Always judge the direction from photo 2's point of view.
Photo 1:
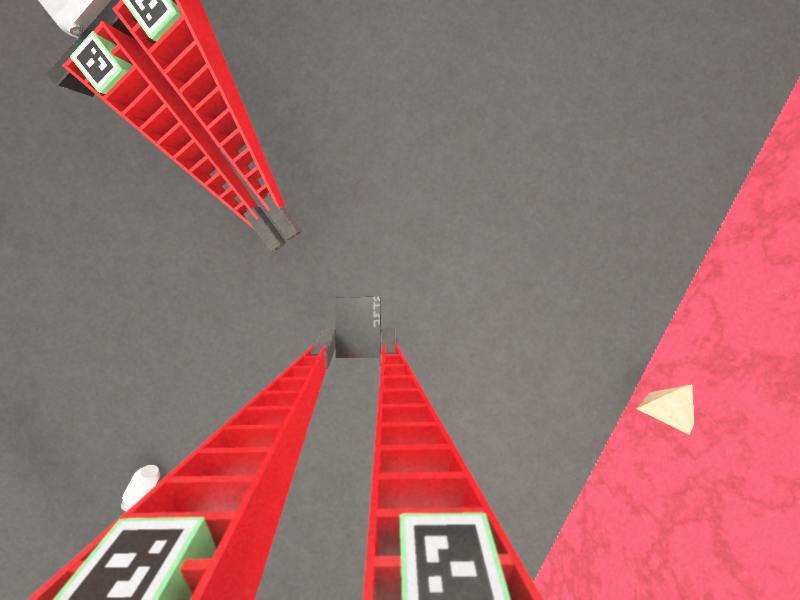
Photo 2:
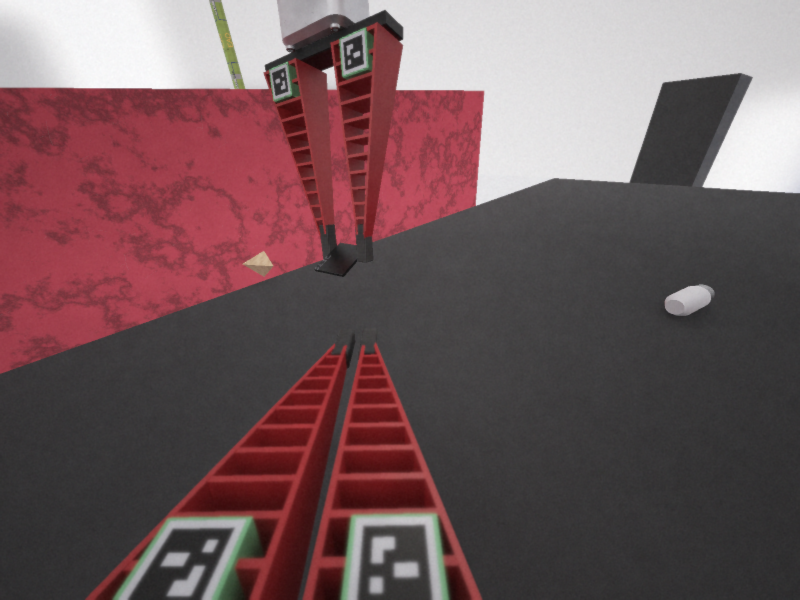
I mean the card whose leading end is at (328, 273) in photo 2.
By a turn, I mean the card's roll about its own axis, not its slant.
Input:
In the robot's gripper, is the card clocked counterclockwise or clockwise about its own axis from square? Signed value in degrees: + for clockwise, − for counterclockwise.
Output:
+7
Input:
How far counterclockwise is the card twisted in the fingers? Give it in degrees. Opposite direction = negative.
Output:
-7
